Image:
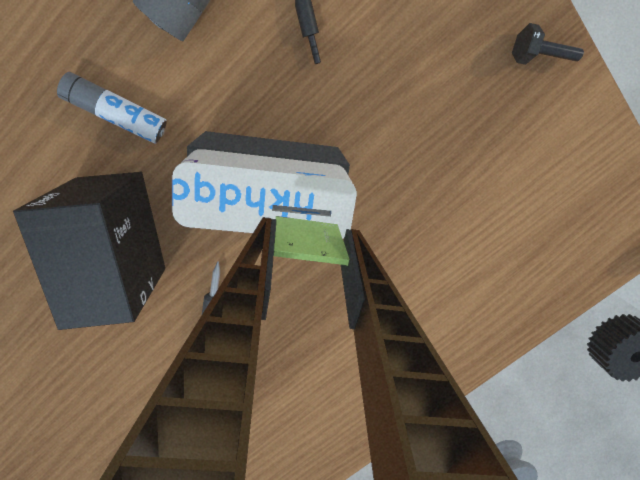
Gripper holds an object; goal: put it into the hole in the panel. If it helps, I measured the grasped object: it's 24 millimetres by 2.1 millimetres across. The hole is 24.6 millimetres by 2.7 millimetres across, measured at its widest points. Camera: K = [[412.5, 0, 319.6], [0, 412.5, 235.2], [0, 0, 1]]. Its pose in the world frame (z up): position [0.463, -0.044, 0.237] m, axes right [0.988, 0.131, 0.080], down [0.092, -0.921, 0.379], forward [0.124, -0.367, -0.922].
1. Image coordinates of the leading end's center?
[306, 222]
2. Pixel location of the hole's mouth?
[302, 210]
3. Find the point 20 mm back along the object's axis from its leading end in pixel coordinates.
[309, 242]
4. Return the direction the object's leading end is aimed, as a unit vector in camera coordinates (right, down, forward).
[-0.08, -0.38, 0.92]
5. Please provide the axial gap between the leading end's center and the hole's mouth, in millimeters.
13
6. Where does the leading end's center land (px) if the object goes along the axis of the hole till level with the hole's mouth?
[304, 211]
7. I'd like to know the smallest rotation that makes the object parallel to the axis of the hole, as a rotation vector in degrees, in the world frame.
[0, 0, 0]
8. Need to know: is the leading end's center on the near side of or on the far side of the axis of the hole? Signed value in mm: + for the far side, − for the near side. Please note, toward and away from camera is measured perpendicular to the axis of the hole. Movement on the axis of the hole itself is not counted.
0
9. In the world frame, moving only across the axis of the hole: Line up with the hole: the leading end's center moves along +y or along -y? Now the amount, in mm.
0 mm
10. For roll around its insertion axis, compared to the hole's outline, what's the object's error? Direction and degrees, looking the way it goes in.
Clockwise 2°
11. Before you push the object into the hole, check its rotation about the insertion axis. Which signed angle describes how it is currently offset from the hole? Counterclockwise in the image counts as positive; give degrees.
-2°
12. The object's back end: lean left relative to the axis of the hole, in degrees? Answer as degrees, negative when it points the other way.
0
